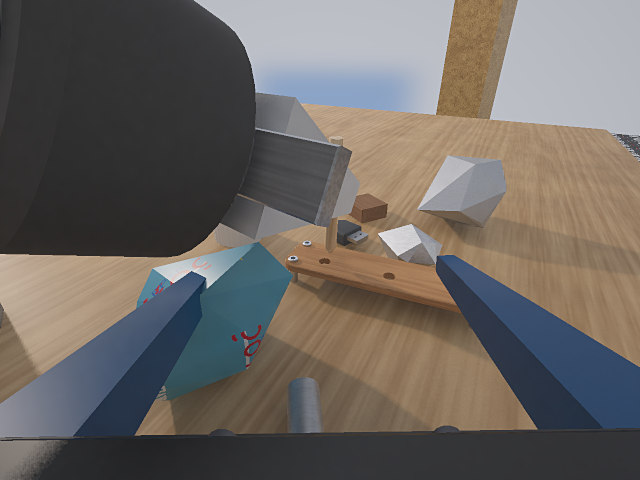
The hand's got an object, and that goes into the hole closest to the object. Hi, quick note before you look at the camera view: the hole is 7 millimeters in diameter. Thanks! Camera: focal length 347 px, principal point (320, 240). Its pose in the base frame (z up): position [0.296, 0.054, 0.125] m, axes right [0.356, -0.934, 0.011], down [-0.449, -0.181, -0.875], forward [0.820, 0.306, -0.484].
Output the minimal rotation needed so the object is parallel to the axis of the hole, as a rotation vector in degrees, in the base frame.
[-1, 1, 0]

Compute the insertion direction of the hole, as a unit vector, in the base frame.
[0.00, 0.00, -1.00]

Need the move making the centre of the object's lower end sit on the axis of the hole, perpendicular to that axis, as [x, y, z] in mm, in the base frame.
[1.3, 3.5, 0.0]

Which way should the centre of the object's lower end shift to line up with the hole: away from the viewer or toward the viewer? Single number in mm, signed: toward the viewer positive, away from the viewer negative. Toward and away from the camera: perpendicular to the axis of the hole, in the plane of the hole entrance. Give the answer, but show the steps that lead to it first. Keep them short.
Lower end at (330, 252), hole at (324, 261)
Gap along the axis ≈ 7.8 mm
Pushed straight in, it lands at (329, 263)
Its miss has a component of 2.2 px toward the viewer
Scale that way ≈ 0.92 px/mm
Offset = 2.2 / 0.92 = 2.4 mm
Answer: -2.4

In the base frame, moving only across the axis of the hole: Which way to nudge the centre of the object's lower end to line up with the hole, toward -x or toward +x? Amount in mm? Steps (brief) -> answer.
Move to the right ≈ -2.9 mm, along [0.33, -0.95, 0.00]
Move away from the viewer ≈ 2.4 mm, along [0.95, 0.33, 0.00]
x: -2.9 × 0.33 + 2.4 × 0.95 = 1.3 mm
Answer: +x, 1.3 mm

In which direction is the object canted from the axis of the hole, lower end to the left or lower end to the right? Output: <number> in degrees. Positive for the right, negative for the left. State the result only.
-1

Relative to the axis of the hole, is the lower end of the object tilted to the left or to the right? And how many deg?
Left, 1 deg
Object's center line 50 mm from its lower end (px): (334, 167)
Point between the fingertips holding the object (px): (337, 192)
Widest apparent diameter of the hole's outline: 12 px
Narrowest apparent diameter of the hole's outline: 6 px
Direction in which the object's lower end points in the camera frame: [-0.03, 0.87, 0.50]
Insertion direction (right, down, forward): [-0.01, 0.87, 0.48]
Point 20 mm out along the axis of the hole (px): (325, 231)
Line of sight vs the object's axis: 58 deg
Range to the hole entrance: 20.5 cm
